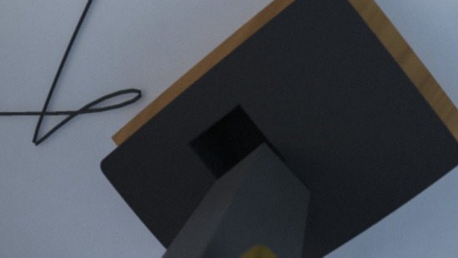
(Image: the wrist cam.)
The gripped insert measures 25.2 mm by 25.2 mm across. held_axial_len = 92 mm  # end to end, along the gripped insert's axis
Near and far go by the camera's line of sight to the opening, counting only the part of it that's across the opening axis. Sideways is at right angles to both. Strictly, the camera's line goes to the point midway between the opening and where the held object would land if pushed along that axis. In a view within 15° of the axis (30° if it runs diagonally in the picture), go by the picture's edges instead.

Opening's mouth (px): (235, 152)
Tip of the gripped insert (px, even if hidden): (262, 186)
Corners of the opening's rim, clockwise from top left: (188, 144), (238, 104), (284, 160), (232, 196)
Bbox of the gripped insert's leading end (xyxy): [218, 144, 307, 225]
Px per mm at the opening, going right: 2.7
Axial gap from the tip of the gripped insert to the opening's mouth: 0.8 mm

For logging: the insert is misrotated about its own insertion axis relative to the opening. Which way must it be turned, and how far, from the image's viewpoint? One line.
clockwise 2 degrees

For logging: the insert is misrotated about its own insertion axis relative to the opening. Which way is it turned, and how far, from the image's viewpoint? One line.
counterclockwise 2 degrees

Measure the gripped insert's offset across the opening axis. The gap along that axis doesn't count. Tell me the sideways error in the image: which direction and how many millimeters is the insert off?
Right, 15.2 mm

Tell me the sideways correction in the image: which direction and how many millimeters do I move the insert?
Left, 15.2 mm

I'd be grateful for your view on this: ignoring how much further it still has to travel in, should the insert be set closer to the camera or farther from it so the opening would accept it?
closer

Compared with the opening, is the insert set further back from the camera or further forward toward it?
Further back

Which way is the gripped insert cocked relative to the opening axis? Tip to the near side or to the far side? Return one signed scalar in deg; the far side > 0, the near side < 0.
3

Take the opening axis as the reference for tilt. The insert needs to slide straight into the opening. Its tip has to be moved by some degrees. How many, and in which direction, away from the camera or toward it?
3 degrees, toward the camera.
